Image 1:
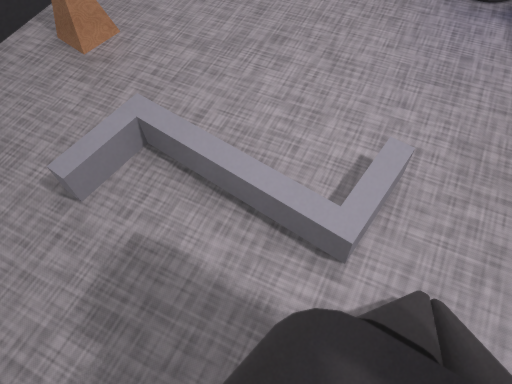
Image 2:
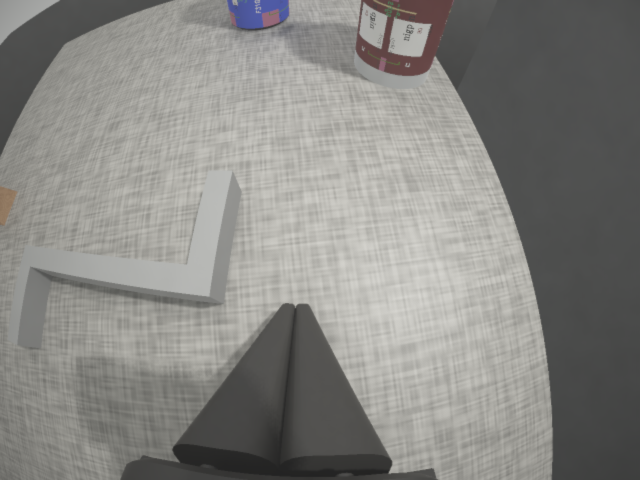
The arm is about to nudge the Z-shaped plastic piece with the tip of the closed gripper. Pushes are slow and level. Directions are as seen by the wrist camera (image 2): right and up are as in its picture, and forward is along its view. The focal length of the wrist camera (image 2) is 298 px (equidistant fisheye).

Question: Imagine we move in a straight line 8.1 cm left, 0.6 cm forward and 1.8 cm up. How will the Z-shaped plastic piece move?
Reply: It slides along with almost no turn.

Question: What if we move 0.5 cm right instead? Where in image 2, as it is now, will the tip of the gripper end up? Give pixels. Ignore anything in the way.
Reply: (305, 315)

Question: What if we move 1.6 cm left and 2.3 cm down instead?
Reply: (268, 355)

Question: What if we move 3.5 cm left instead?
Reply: (230, 313)

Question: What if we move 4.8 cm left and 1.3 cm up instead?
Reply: (208, 288)
